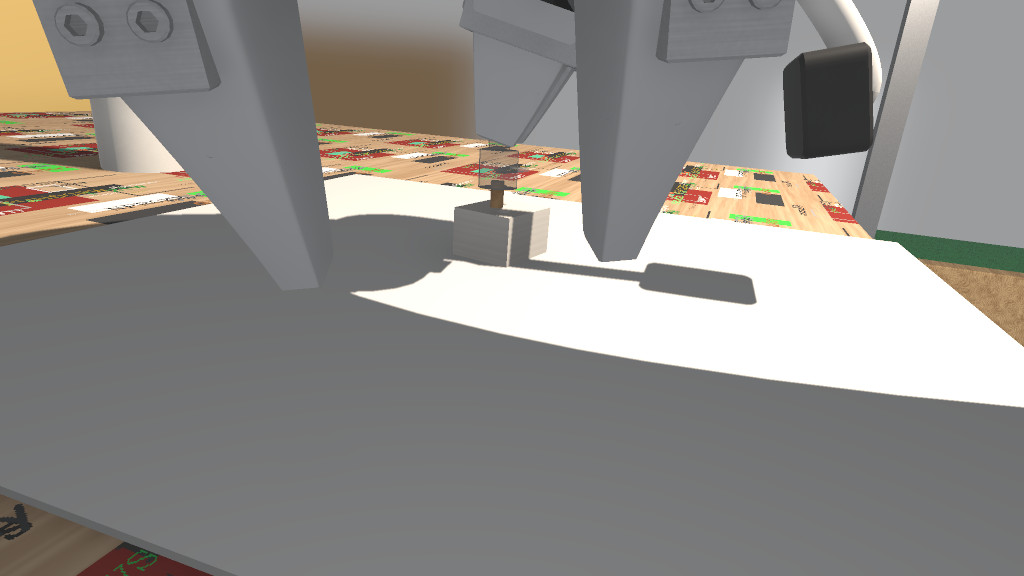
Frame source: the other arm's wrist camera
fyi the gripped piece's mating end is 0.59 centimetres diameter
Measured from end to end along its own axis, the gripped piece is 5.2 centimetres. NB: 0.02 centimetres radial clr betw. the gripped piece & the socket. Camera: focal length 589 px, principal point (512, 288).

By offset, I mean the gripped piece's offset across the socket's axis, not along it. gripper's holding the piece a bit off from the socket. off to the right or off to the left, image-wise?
to the left
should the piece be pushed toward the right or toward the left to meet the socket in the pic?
toward the right
